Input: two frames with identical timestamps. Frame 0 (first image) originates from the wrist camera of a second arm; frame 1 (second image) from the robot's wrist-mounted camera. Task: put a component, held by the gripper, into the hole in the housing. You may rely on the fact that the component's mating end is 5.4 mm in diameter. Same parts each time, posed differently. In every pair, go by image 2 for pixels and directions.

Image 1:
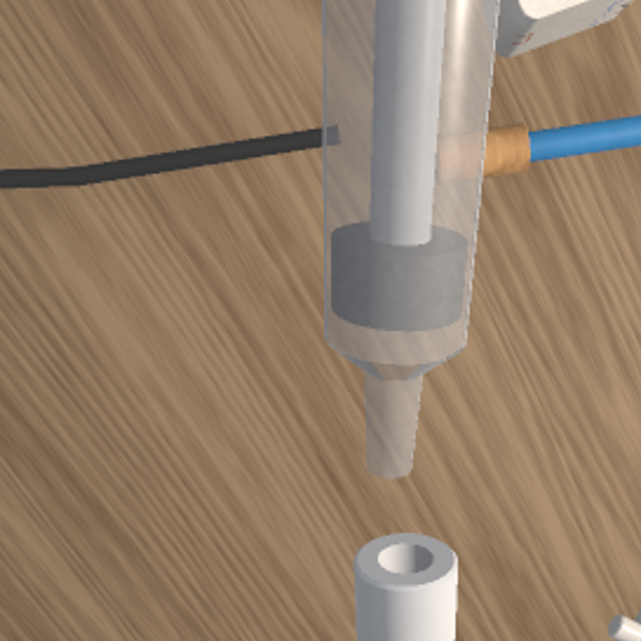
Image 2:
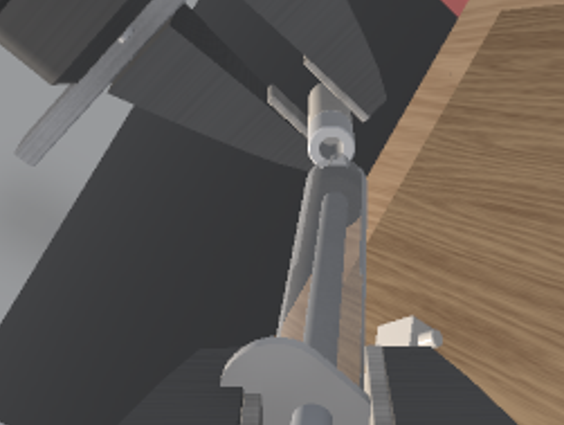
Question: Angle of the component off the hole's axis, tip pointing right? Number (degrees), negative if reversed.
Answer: +4.0
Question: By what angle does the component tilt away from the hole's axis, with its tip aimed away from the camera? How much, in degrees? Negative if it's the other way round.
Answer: +0.3
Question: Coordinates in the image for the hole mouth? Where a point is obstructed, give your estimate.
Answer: (331, 148)

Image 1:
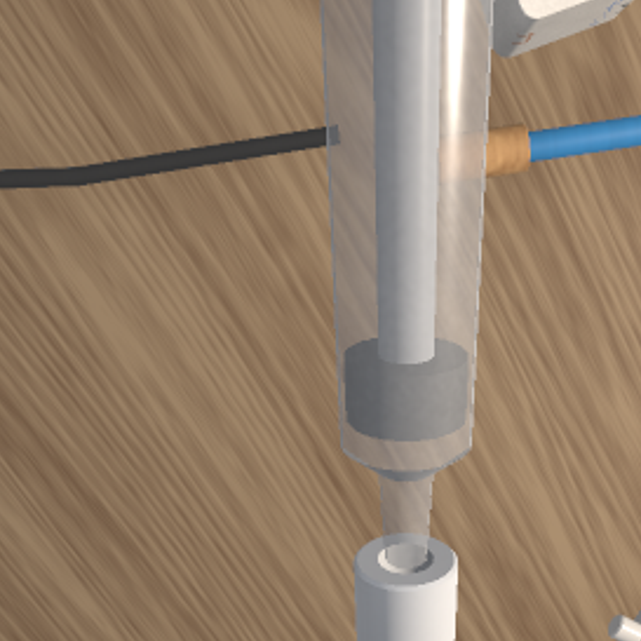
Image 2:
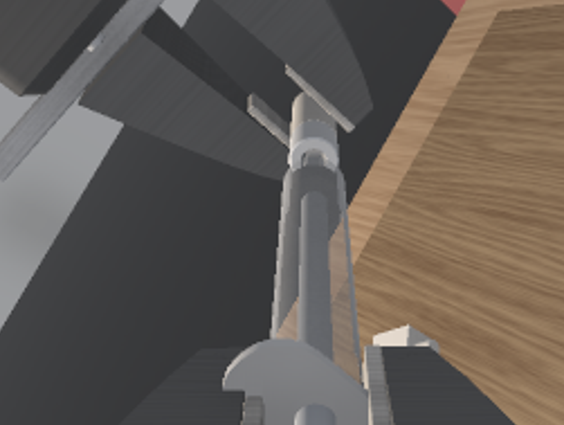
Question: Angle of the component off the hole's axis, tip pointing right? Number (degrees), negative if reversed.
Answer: 0.0
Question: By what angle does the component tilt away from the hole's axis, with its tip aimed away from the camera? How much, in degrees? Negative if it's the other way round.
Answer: 0.0
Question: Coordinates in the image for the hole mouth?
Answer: (313, 161)

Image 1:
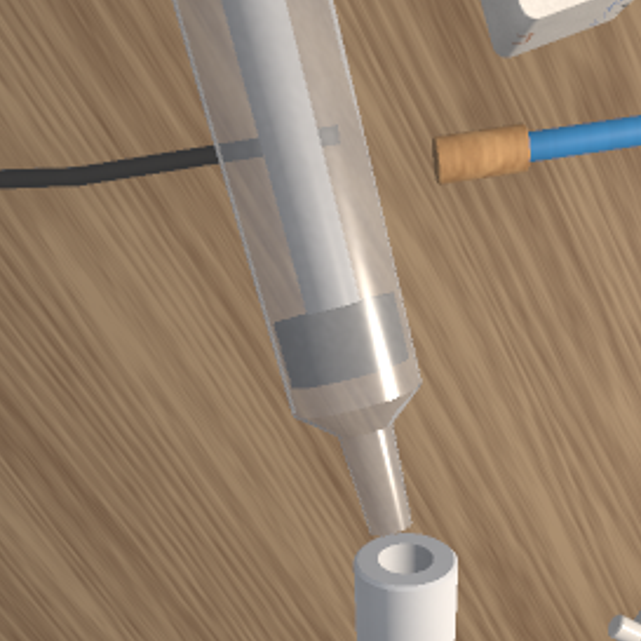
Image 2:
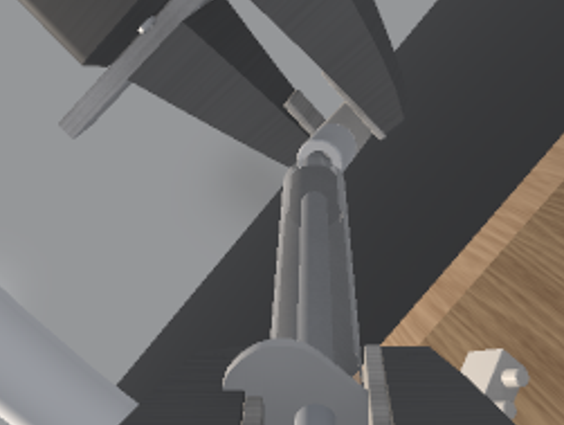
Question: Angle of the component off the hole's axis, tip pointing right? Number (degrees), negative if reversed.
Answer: -18.4
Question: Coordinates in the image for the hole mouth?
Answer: (319, 162)

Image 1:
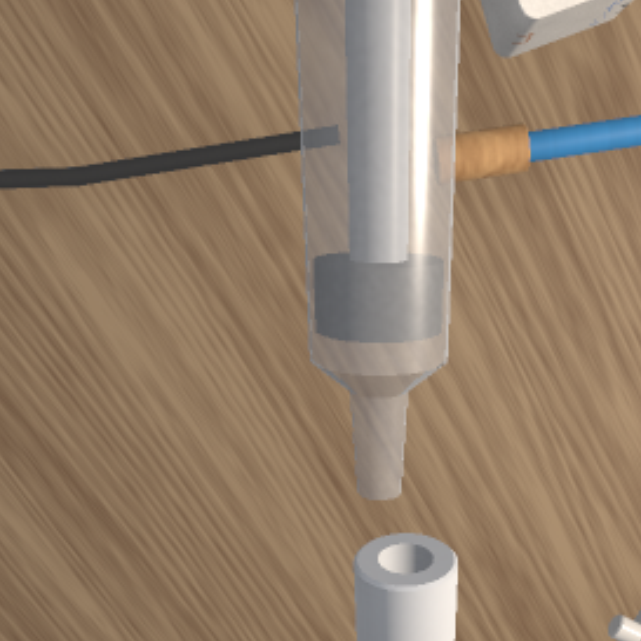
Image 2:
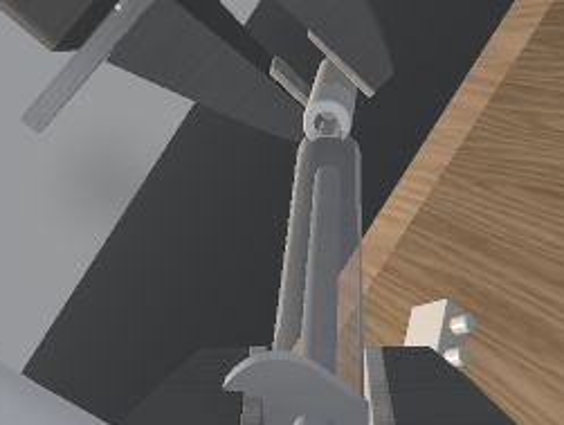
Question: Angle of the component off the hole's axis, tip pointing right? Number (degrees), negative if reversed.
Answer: -4.2
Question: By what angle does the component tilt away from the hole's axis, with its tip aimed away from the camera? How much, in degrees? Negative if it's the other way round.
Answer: -3.5
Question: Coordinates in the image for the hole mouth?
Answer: (326, 123)

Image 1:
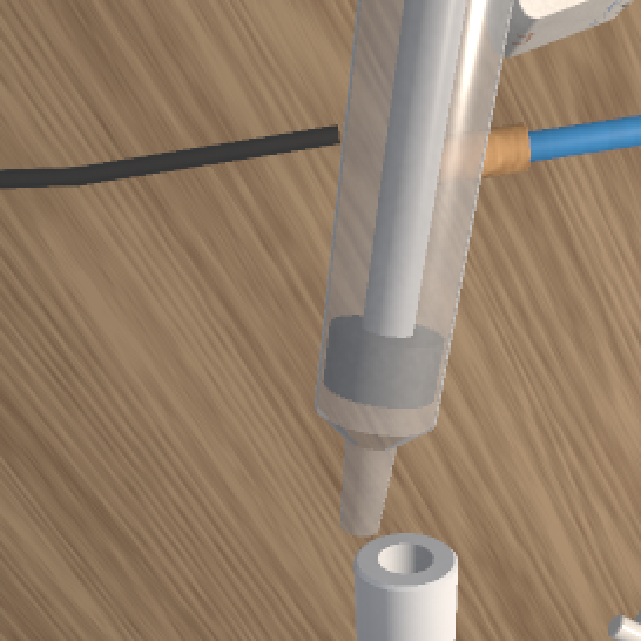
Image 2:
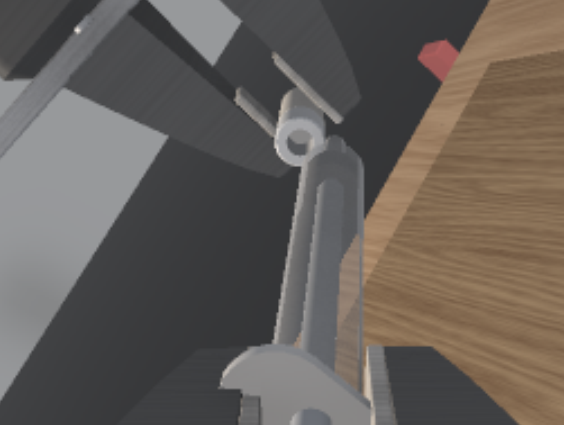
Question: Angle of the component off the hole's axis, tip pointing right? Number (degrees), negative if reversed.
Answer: +3.4
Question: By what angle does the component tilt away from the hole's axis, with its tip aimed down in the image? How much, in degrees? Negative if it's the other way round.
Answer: -9.2
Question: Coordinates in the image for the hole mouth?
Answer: (300, 142)
